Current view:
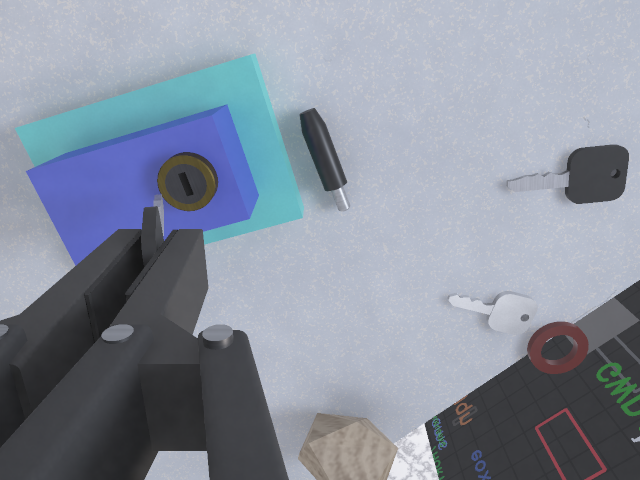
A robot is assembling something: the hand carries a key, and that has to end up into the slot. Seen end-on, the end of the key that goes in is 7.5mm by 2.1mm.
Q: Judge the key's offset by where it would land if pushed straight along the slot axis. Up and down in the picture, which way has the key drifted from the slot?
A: Down
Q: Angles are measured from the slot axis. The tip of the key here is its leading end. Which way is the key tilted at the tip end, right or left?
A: Left
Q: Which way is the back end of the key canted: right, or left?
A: It's canted right.
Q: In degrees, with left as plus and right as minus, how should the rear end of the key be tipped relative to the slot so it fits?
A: +15°
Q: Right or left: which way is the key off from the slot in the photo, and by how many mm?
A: Left, 6.3 mm
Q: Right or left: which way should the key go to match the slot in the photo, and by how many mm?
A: Right, 6.3 mm
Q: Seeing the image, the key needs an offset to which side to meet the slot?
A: The right
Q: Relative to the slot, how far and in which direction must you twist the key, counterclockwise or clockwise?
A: Twist it 16° counterclockwise.
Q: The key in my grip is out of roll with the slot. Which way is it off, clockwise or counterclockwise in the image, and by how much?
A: Clockwise, by 16°.
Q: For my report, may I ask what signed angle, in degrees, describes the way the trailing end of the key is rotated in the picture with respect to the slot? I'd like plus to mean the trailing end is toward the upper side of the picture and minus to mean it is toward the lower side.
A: -9°
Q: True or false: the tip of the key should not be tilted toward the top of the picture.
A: True
